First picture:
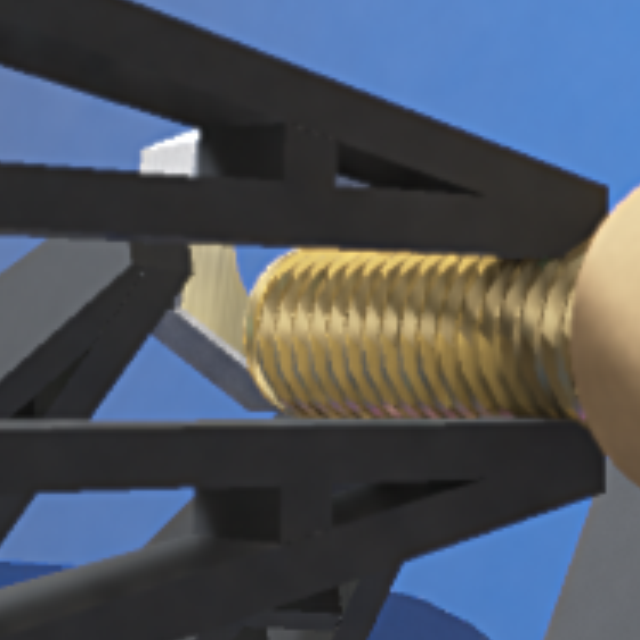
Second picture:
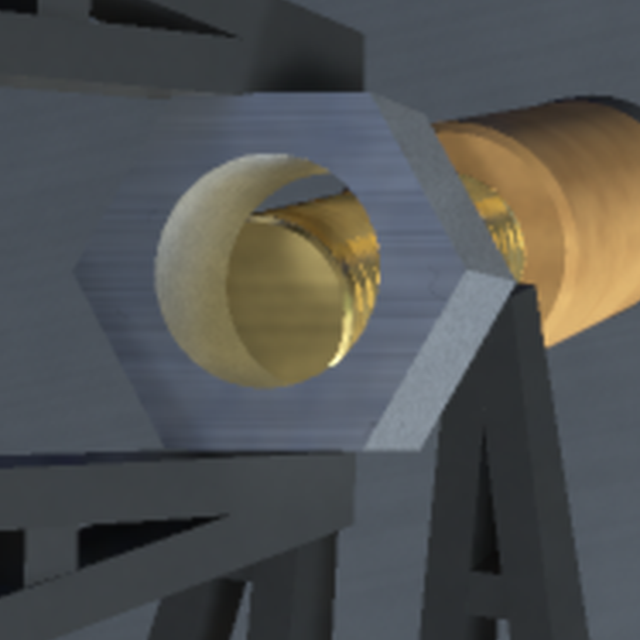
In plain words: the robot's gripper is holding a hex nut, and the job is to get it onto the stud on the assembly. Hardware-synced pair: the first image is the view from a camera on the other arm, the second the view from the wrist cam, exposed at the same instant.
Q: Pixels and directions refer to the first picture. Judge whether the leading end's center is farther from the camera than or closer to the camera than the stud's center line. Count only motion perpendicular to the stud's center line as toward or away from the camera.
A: Farther
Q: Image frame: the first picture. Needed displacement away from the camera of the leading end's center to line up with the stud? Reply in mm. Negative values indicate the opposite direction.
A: -2.6
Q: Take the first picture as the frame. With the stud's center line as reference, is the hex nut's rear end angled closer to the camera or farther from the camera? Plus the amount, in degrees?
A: 10° farther
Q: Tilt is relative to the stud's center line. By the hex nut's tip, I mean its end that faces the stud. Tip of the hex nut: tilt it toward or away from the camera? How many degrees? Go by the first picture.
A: Away, 10°
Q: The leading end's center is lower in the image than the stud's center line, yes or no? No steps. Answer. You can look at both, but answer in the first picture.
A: No
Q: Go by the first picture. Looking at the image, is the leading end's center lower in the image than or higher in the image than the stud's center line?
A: Higher
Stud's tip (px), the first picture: (319, 333)
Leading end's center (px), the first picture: (327, 248)
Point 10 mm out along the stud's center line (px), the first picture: (220, 332)
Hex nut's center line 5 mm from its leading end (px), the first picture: (292, 251)
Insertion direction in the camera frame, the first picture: [0.73, 0.03, -0.69]
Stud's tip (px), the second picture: (257, 313)
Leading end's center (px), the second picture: (330, 282)
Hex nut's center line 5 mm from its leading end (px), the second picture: (294, 275)
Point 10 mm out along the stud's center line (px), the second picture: (175, 339)
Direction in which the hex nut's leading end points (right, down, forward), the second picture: [0.16, 0.06, 0.99]
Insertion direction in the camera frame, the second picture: [0.17, -0.11, 0.98]
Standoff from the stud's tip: 3.1 mm
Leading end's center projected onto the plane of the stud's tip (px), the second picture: (352, 275)
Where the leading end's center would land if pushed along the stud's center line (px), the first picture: (359, 248)
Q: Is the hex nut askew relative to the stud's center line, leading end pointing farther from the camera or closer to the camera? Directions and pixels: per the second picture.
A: Farther
